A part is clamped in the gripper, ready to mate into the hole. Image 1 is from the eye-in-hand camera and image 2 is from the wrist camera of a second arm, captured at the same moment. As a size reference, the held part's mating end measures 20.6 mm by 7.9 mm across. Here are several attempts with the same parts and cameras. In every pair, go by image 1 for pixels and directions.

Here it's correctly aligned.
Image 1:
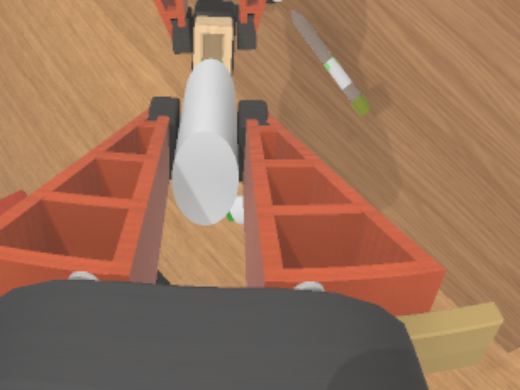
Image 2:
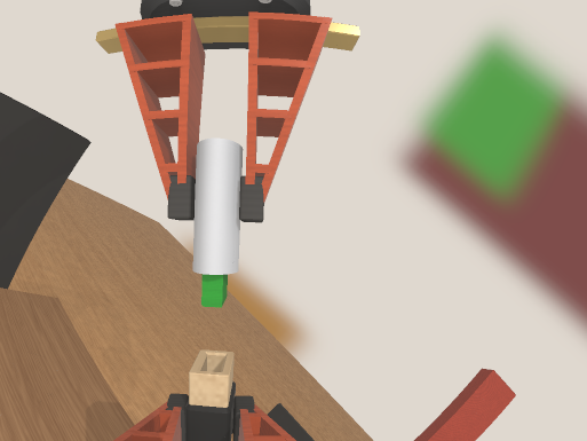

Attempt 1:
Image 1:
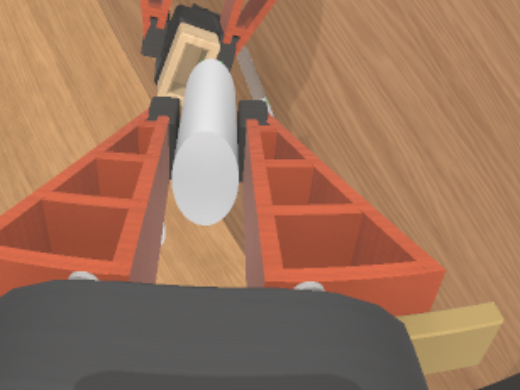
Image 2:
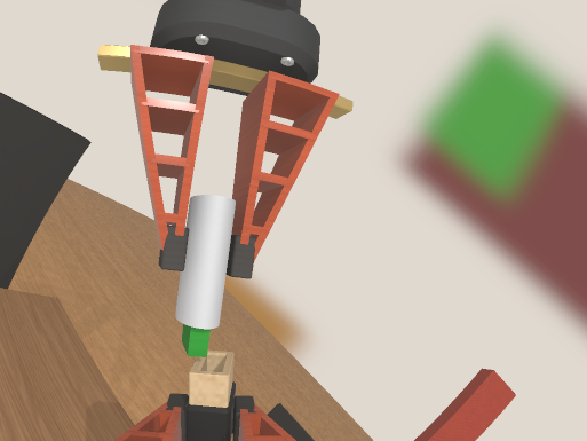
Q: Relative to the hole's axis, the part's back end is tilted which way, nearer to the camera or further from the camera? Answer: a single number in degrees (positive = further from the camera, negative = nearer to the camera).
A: 0
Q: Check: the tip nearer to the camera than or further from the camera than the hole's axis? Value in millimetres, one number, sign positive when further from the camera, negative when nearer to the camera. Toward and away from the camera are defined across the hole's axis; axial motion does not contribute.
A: 4.0
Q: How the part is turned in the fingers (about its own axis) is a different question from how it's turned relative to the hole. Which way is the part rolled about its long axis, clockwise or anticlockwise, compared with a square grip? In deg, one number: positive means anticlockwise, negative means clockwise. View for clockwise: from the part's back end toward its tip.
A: 0
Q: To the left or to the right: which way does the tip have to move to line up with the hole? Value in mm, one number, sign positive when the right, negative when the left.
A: -7.8
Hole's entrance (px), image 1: (188, 73)
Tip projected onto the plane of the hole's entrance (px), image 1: (209, 79)
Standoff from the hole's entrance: 4.9 mm

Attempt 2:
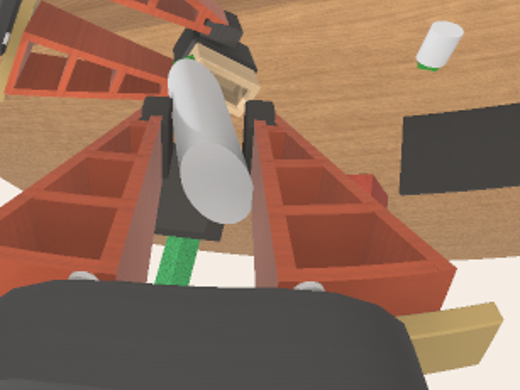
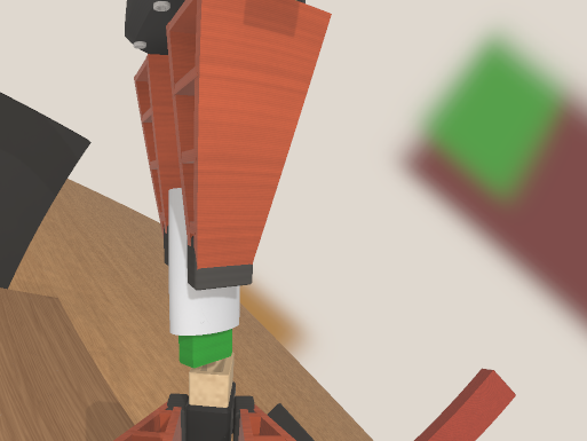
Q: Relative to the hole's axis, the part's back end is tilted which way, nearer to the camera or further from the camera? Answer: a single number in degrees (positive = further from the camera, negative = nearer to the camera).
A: 0
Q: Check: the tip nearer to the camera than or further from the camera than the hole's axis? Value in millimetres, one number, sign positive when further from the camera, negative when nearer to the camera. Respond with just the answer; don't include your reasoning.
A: -9.9
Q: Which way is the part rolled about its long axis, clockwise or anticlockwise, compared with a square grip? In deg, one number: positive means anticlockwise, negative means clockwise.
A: 22
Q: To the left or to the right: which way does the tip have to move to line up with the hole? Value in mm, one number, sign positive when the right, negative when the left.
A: 9.9
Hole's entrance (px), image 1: (220, 89)
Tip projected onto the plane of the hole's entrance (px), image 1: (191, 72)
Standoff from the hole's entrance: 5.9 mm

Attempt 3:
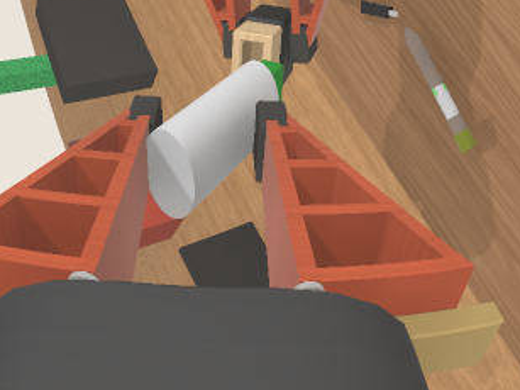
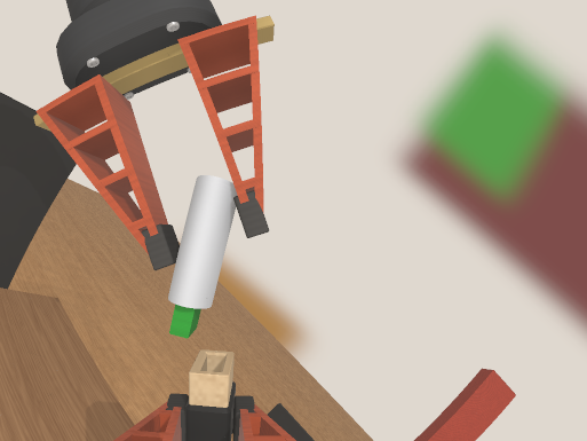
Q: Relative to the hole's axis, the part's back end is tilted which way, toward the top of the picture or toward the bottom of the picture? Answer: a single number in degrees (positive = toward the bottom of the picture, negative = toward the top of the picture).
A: 4
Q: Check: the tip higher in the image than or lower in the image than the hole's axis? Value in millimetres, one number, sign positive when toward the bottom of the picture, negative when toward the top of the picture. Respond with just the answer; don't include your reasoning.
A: 0.5
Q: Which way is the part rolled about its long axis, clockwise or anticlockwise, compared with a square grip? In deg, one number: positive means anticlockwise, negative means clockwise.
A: 2
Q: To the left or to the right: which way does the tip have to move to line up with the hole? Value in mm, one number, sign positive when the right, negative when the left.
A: -13.0
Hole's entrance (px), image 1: (250, 67)
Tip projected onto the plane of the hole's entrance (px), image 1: (282, 73)
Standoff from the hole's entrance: 12.7 mm

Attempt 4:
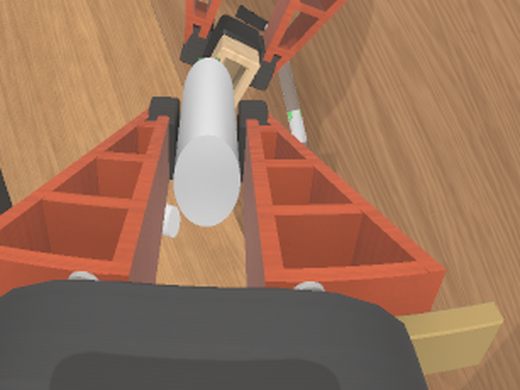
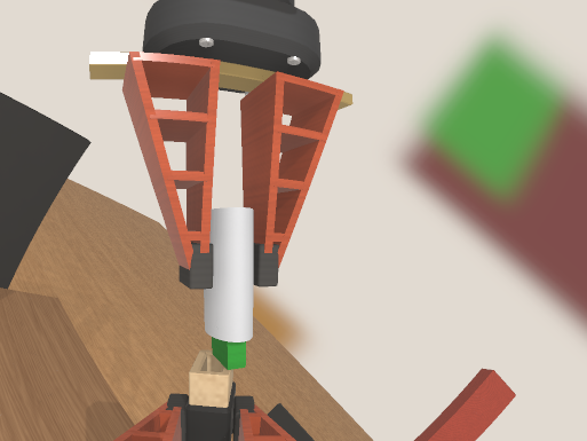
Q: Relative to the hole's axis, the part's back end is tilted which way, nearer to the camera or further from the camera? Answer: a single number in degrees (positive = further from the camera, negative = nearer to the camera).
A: 1
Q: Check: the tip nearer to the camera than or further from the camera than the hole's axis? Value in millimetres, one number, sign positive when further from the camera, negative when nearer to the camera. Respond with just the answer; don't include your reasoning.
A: -2.0
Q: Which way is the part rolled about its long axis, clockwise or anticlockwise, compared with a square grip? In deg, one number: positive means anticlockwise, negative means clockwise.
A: 0
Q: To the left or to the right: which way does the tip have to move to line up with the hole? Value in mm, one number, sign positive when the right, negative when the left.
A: 6.0
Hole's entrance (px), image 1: (224, 87)
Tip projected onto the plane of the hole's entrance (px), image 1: (208, 81)
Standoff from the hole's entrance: 0.5 mm

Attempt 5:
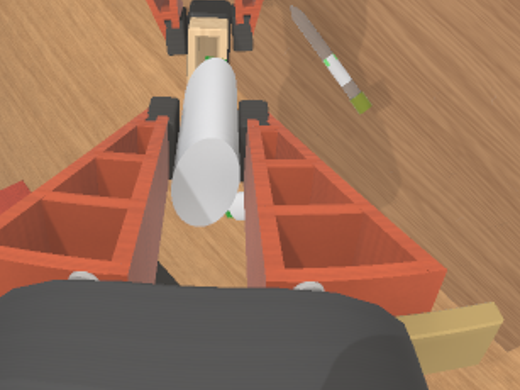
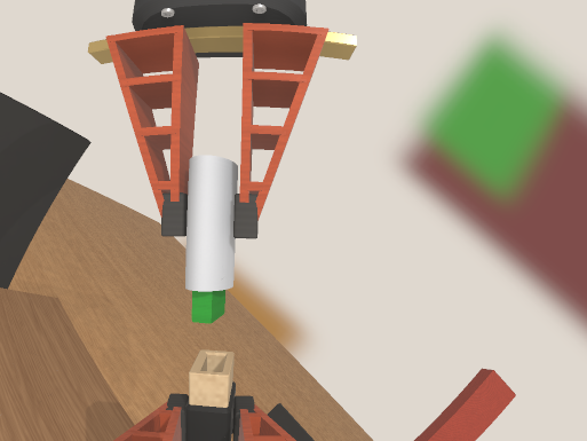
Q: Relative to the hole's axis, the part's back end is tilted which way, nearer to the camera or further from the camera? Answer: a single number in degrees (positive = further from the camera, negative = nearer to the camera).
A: 1
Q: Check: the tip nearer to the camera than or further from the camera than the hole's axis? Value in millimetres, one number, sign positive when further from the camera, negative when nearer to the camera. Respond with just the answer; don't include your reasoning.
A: -0.8
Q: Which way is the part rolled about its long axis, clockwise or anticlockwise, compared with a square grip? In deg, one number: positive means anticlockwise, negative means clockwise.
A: -9
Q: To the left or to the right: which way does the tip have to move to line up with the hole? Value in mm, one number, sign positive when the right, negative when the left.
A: -2.1
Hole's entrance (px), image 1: (207, 62)
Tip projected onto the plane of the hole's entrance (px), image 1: (212, 60)
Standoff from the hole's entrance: 19.3 mm
